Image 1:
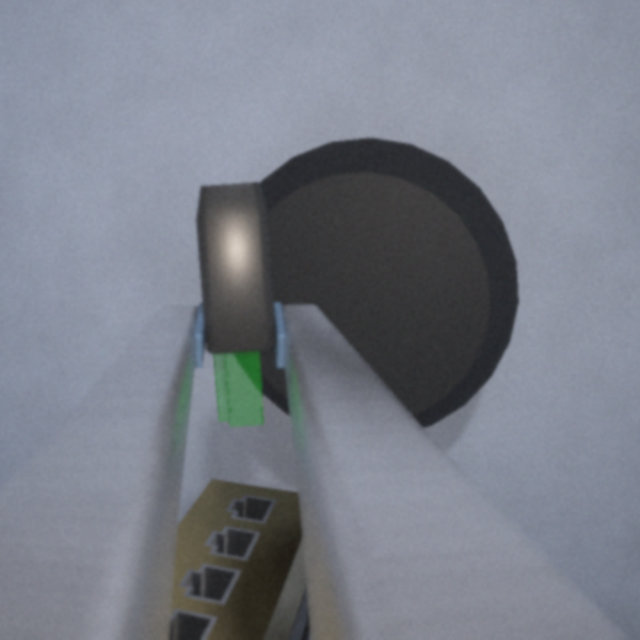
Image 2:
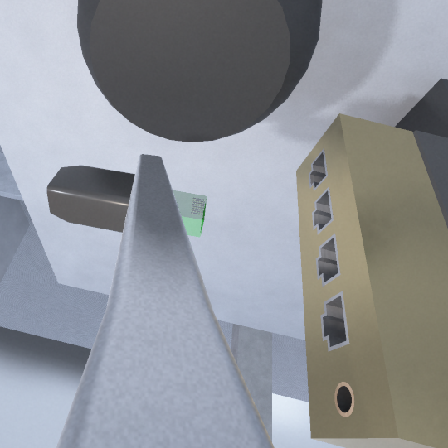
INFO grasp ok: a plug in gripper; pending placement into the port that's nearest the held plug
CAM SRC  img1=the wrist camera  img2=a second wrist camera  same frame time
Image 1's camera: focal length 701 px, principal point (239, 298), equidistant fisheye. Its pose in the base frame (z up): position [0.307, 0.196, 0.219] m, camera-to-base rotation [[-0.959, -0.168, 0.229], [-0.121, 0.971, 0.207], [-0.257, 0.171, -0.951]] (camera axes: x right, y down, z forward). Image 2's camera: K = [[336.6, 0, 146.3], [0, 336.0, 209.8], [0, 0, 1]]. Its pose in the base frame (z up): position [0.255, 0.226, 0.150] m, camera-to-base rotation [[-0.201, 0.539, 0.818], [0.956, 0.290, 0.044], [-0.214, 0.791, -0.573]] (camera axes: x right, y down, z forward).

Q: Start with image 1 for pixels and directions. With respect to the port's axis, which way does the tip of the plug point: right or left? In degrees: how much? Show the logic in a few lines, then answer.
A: Tip at (246, 416)
30 mm back along its center line: (235, 267)
If it were straight, that would be at (254, 267)
The difference has a component of 18.5 px left
At about 5.27 px/mm, that's 18.5 / 5.27 = 3.5 mm
Its rear end leans asin(3.5 / 30) = 7° that way, so its tip points right
Answer: 7° right
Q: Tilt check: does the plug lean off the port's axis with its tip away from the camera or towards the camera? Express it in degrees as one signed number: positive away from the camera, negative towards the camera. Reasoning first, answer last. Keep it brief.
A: If it were straight, the plug would be seen about 69° from end-on
It's seen about 71° from end-on
Its rear end leans 71 - 69 = 2° away from the camera, so its tip points towards the camera
Answer: -2
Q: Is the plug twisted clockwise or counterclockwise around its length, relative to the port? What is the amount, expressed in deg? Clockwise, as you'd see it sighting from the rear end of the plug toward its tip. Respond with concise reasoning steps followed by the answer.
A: Across its tip, its midline runs from (224, 418) to (268, 415)
Matched to the port, that would run from (225, 416) to (268, 417)
So it's rolled about 15° counterclockwise
Answer: 15° counterclockwise
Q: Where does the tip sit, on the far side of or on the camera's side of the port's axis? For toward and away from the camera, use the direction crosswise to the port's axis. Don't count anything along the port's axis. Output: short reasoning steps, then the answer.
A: Image 1: tip at (246, 416), port at (212, 583)
Image 2: tip at (203, 216), port at (328, 259)
Let g be the gap along the axis, d the offset away from image 1's camera, and s the offset to the right in image 1
s ≈ 5.4 mm
In image 1 it looks 33.2 mm out along the axis: 0.83 g + 0.56 d - 0.01 s = 33.2
In image 2 it looks -3.3 mm across the axis (down is positive): -0.66 d - 0.75 s = -3.3
Solving: g = 40.8 mm, d = -1.1 mm
Answer: camera's side
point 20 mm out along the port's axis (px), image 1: (215, 505)
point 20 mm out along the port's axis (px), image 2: (265, 243)
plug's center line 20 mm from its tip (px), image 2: (137, 204)
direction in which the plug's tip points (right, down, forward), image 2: [0.98, 0.18, -0.11]
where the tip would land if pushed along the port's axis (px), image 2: (339, 250)
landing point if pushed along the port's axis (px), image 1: (237, 587)
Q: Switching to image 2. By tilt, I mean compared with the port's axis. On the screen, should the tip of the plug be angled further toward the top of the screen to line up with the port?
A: No
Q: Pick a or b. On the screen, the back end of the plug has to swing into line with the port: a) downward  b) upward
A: b
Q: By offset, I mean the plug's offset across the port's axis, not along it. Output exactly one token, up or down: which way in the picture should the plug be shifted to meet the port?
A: down
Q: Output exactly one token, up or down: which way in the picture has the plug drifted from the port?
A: up
